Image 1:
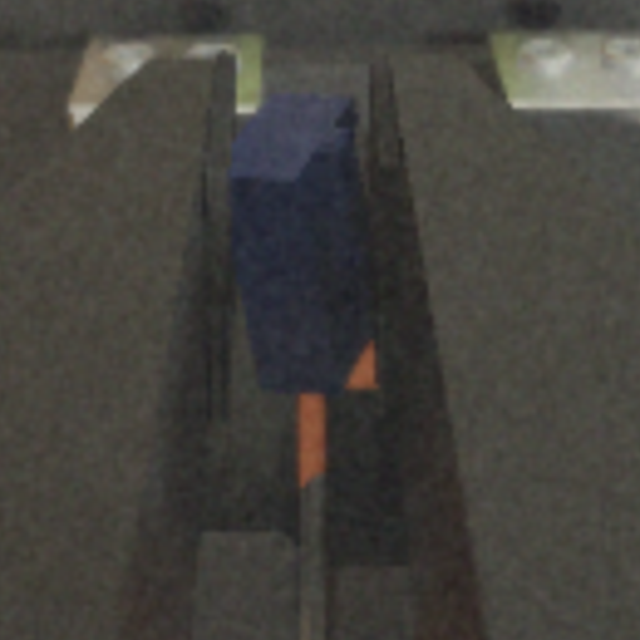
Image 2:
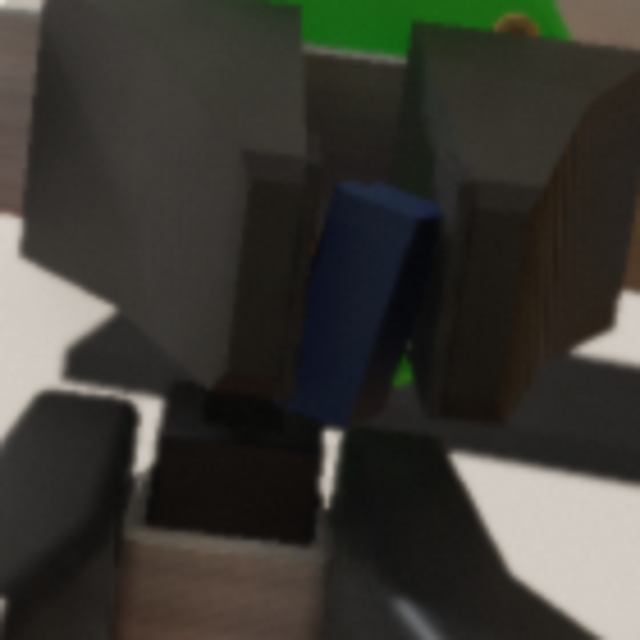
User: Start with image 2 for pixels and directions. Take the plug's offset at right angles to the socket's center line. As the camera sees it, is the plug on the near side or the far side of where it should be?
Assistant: the near side
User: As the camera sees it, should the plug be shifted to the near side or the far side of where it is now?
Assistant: the far side
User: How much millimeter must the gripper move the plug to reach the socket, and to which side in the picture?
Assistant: 6.1 mm to the left
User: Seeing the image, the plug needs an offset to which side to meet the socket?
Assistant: The left
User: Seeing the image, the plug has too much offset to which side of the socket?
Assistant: The right
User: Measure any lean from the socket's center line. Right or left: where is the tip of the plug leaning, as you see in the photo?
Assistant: left
